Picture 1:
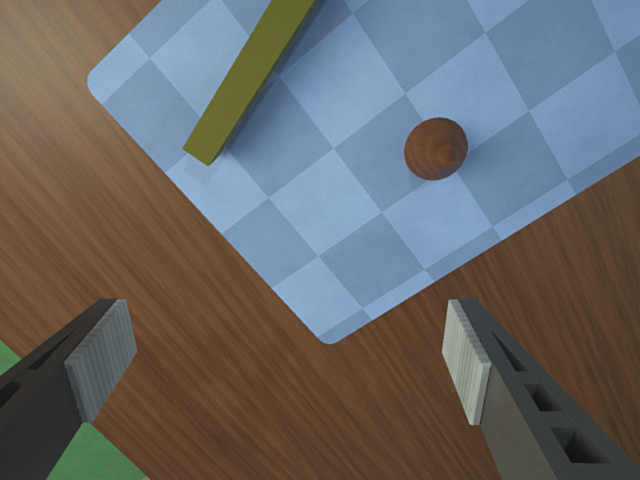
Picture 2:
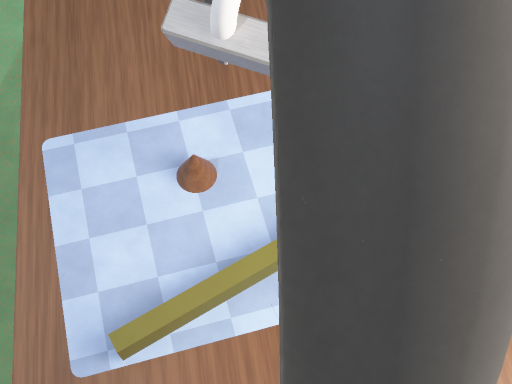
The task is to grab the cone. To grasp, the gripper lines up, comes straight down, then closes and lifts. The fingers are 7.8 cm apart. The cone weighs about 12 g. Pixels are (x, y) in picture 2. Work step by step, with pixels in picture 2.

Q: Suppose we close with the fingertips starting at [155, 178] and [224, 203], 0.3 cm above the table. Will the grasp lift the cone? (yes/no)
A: Way in: clear.
The fingers overlap it by 1.4 cm from their tips.
They meet a corner or a slope.
That's too steep for friction to hold.
Answer: no
